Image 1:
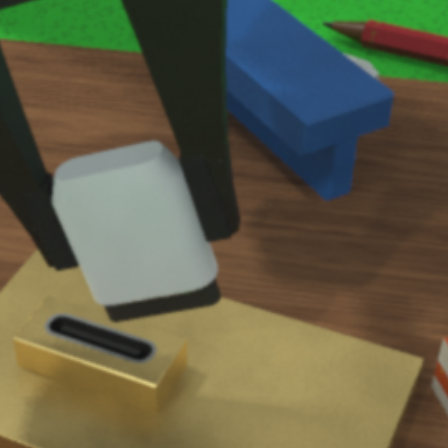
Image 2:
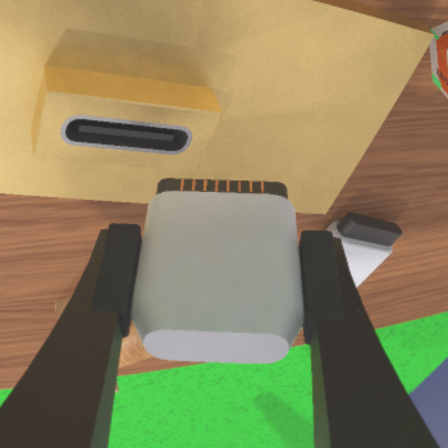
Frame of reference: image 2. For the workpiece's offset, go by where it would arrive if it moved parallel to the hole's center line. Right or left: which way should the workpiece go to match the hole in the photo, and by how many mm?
Left, 16.3 mm
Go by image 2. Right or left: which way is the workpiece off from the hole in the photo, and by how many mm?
Right, 16.3 mm
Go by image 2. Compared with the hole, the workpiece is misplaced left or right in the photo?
Right
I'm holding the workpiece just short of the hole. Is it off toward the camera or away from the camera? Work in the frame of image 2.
It's off away from the camera.
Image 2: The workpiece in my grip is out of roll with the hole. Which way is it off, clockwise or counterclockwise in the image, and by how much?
Counterclockwise, by 19°.
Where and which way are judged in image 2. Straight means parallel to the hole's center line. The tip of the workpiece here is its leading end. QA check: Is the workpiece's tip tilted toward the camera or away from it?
The tip is tilted 8° away from the camera.
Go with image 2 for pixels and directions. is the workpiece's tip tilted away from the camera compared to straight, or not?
yes
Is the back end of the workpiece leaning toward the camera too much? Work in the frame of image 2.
Yes
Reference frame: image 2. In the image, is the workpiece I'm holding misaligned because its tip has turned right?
Yes
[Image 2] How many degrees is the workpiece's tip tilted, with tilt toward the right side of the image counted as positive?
16°
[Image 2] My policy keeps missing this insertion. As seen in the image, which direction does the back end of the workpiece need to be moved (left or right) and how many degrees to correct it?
Right, 16 degrees
